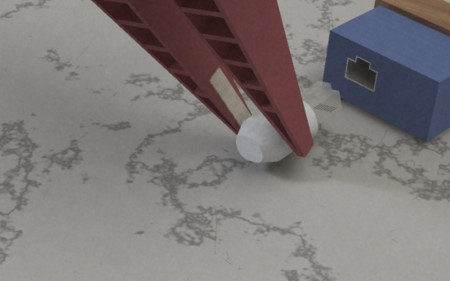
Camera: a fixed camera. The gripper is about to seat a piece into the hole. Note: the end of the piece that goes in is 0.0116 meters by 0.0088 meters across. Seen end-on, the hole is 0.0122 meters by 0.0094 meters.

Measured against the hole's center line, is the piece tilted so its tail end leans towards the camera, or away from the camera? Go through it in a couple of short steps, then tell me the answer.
Tip at (328, 96)
30 mm back along its center line: (267, 136)
If it were straight, that would be at (268, 128)
The difference has a component of 6.1 px away from the camera
At about 2.05 px/mm, that's 6.1 / 2.05 = 3.0 mm
Its tail end leans asin(3.0 / 30) = 6° that way, so its tip points towards the camera
Final answer: away

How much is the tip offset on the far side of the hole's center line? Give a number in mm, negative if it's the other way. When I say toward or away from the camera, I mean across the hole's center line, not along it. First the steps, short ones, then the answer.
Tip at (328, 96), hole at (361, 74)
Gap along the axis ≈ 21.3 mm
Pushed straight in, it lands at (367, 75)
Its miss has a component of 5.1 px towards the camera
Scale that way ≈ 2.14 px/mm
Offset = 5.1 / 2.14 = 2.4 mm
Final answer: -2.4

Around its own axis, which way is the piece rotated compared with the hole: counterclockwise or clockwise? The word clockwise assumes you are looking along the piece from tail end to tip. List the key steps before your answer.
Across its tip, its midline runs from (325, 84) to (330, 107)
Matched to the hole, that would run from (328, 85) to (327, 106)
So it's rolled about 16° counterclockwise
Final answer: counterclockwise

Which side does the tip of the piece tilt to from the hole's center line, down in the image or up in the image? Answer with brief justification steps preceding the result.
Tip at (328, 96)
30 mm back along its center line: (267, 136)
If it were straight, that would be at (268, 128)
The difference has a component of 6.6 px down in the image
At about 3.1 px/mm, that's 6.6 / 3.1 = 2.1 mm
Its tail end leans asin(2.1 / 30) = 4° that way, so its tip points up in the image
Final answer: up

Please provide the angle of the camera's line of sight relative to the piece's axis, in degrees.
51

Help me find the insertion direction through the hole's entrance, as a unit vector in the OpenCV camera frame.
[0.74, -0.38, 0.56]

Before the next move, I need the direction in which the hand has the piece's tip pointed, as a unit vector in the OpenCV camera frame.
[0.75, -0.47, 0.48]
